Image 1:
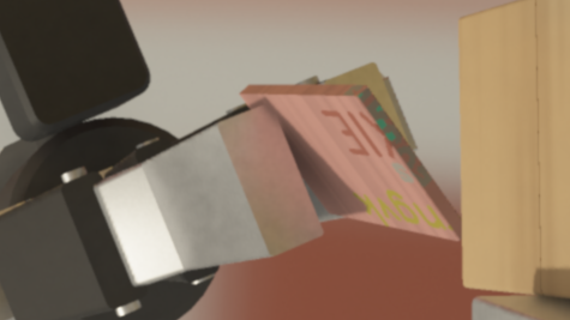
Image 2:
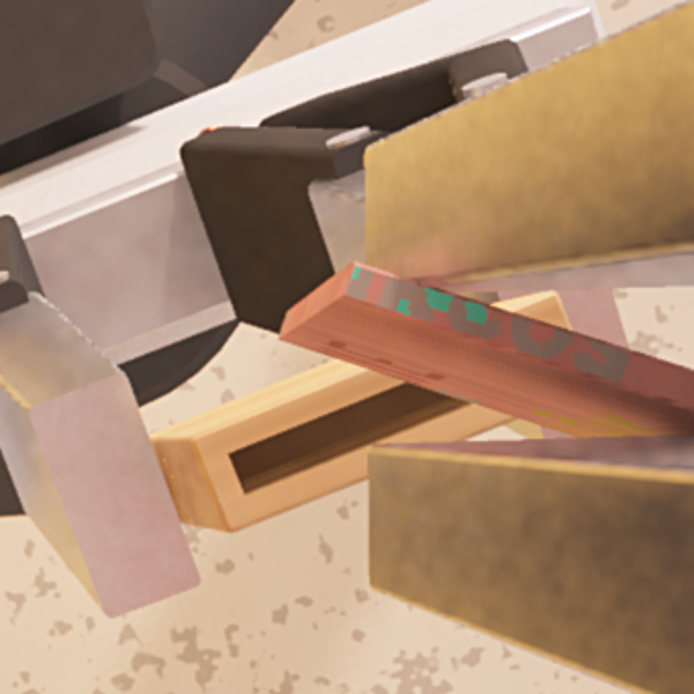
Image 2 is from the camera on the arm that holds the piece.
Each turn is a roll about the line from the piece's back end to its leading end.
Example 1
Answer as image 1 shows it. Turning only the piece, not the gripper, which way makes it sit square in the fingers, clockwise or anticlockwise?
Clockwise
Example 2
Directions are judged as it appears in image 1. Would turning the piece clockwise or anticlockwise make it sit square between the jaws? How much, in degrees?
Clockwise, 20°
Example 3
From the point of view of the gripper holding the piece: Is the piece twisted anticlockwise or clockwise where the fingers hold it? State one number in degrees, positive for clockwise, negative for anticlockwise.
20
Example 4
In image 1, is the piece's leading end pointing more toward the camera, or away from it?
Toward
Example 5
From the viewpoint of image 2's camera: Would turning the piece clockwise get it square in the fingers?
No
